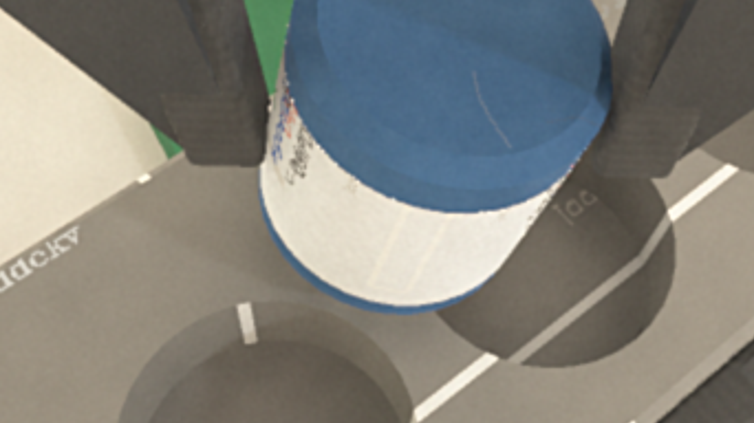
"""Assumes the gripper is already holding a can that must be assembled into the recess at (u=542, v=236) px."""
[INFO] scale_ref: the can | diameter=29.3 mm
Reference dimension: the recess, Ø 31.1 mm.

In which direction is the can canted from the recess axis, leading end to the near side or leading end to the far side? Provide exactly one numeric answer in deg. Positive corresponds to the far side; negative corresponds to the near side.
-3
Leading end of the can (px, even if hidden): [387, 198]
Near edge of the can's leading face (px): [357, 297]
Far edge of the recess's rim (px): [568, 123]
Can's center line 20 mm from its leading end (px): [428, 106]
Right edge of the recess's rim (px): [674, 271]
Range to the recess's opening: 12.6 cm
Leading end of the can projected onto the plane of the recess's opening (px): [386, 206]
